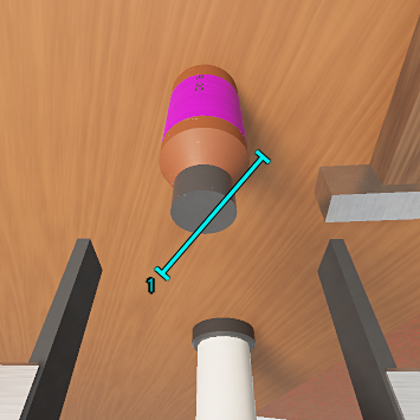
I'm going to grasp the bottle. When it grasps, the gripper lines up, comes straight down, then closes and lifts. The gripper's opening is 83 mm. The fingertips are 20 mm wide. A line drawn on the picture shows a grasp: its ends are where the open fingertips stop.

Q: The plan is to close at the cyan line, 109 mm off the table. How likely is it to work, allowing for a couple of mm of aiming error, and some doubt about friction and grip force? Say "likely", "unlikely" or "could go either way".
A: unlikely
